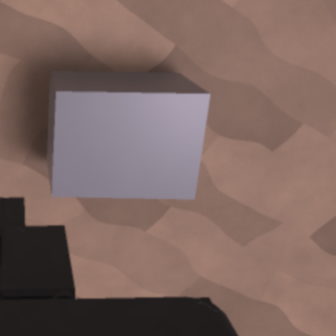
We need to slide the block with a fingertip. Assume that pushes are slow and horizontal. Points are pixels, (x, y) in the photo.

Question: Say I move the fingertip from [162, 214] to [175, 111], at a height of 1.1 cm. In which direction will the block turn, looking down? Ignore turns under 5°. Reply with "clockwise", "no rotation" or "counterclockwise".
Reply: counterclockwise
